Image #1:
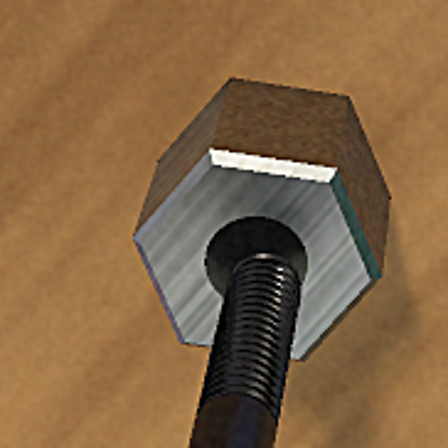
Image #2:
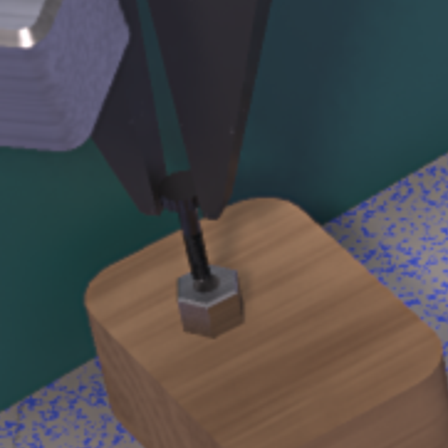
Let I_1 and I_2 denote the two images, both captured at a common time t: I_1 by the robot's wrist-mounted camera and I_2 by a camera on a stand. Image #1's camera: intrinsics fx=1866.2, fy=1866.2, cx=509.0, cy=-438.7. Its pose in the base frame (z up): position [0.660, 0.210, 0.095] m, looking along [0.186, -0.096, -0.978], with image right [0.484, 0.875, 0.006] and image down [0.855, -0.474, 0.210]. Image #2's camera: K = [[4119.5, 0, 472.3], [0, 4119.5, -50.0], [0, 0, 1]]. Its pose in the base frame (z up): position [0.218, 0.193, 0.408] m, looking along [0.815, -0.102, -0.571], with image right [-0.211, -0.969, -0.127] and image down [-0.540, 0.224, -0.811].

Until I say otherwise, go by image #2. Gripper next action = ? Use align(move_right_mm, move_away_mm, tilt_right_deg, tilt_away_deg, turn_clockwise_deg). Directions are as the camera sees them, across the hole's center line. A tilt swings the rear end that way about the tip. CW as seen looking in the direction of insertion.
align(0.5, -0.2, 0, 0, 0)
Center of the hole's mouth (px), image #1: (256,262)
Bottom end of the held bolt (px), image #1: (265,284)
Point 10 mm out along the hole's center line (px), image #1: (220,426)
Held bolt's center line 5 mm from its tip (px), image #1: (248,363)
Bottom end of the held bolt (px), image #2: (201,275)
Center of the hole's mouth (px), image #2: (206,283)
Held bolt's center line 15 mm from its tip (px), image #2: (184,196)
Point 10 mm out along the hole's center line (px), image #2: (195,231)
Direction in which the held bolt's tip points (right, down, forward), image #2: [0.13, 0.81, 0.57]
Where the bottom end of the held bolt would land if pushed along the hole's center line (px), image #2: (203,283)
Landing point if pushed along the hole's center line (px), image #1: (269,262)
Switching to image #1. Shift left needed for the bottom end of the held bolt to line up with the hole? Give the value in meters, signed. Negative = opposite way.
0.001
